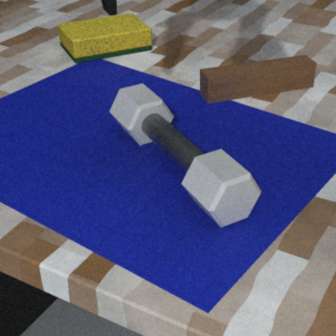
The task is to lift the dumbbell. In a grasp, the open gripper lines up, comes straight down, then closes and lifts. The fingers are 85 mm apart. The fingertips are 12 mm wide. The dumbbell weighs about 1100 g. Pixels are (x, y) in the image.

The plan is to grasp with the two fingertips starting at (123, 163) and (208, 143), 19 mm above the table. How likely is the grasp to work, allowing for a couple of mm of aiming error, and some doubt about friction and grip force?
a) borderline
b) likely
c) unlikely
b
